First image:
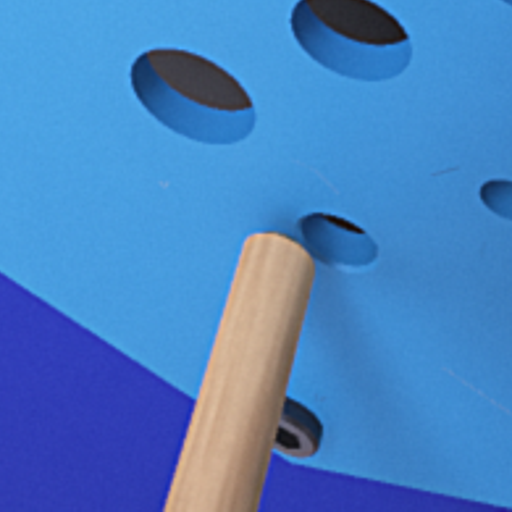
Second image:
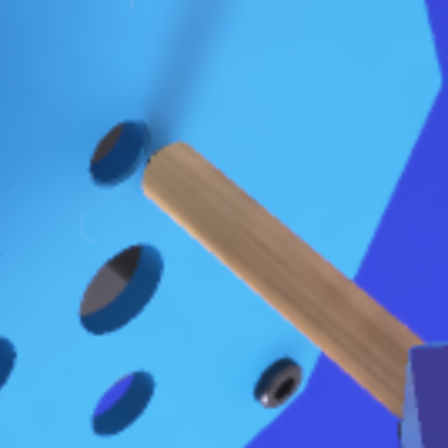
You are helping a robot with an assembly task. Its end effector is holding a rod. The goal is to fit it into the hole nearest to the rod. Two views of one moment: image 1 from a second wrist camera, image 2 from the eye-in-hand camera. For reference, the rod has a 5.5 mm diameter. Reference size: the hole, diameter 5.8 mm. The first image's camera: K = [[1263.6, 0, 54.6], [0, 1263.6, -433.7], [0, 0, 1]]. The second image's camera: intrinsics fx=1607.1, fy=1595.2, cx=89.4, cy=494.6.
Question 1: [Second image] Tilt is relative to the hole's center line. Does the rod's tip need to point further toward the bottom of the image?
Yes
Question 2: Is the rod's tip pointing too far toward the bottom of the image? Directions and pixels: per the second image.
No
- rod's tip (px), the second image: [161, 164]
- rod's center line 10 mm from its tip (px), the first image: [247, 376]
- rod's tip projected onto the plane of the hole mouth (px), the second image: [151, 156]
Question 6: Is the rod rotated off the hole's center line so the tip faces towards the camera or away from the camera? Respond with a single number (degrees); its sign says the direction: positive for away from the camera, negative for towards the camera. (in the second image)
2
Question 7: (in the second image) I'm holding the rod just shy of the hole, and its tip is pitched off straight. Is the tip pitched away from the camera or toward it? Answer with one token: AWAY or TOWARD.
AWAY
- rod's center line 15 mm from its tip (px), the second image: [278, 265]
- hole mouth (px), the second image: [119, 154]
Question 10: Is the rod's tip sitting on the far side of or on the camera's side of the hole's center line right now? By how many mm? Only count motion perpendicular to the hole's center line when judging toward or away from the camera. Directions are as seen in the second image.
far side, 4 mm
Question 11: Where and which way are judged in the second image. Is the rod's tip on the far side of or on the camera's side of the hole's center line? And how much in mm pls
far side, 4 mm
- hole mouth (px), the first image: [337, 243]
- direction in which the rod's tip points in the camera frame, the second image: [-0.59, -0.63, 0.50]
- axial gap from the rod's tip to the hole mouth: 1 mm
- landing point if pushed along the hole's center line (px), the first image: [287, 232]
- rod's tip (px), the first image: [282, 248]
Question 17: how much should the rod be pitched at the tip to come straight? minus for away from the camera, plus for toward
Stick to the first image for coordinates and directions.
+2°
